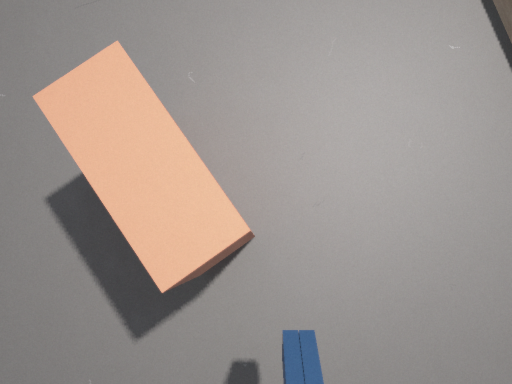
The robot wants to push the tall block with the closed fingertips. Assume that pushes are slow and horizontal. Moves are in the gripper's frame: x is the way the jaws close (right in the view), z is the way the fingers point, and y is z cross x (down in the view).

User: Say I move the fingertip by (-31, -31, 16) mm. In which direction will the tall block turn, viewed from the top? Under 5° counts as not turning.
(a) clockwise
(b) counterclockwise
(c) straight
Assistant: c
